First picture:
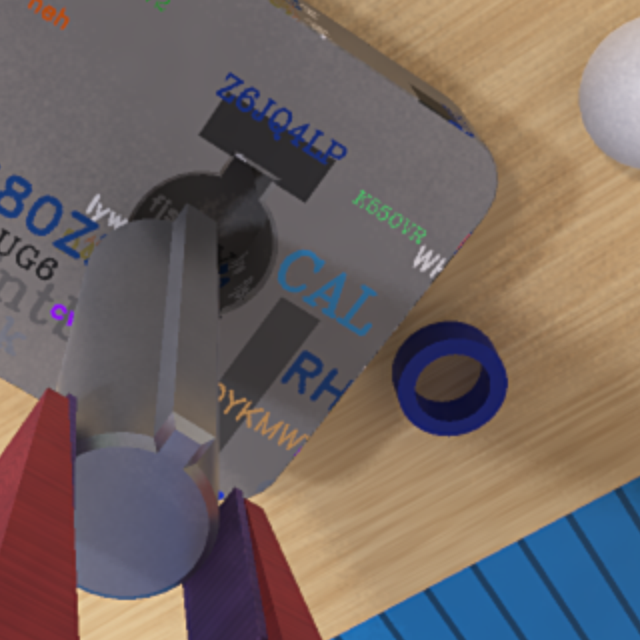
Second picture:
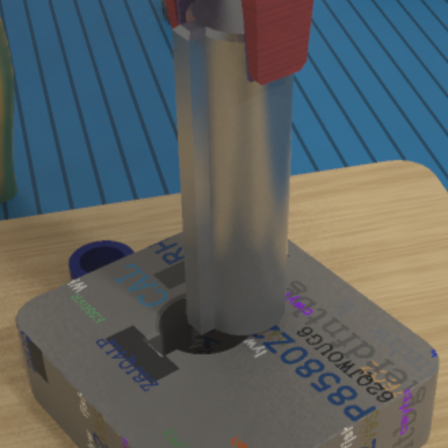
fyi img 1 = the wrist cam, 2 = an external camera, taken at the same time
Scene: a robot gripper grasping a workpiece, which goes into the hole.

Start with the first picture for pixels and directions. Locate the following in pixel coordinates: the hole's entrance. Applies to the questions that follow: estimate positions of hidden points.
(200, 246)
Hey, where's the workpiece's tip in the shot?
(151, 281)
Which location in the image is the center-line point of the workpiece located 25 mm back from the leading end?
(144, 338)
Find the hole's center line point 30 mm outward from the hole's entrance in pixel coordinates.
(206, 316)
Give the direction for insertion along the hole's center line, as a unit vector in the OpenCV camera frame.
[0.04, -0.46, 0.89]
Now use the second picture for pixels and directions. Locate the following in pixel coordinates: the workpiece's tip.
(242, 308)
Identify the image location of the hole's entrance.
(205, 320)
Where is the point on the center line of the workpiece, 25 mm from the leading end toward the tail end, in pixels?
(241, 232)
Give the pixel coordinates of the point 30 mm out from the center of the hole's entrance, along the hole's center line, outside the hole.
(198, 225)
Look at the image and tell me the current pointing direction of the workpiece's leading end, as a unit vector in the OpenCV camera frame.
[-0.04, 0.70, 0.71]
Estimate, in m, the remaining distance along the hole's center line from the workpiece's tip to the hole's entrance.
0.0018 m
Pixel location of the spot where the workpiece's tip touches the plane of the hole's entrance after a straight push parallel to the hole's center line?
(242, 313)
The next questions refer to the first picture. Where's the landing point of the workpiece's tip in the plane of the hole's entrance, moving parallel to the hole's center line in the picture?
(151, 277)
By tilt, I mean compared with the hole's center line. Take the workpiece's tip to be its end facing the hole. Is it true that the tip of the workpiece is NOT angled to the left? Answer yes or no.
yes
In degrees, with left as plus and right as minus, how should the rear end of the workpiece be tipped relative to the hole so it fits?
-2°
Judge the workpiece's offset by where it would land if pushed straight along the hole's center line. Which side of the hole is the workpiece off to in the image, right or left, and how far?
Left, 8.3 mm
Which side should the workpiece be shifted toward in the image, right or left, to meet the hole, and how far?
Right, 8.3 mm
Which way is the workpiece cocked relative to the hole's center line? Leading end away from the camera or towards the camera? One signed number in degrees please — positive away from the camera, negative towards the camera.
1
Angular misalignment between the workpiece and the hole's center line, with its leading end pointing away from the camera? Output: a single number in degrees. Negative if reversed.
1
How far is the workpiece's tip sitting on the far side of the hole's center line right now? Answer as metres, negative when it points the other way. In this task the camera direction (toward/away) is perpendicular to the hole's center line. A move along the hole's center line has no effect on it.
0.0052
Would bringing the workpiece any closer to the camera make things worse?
No
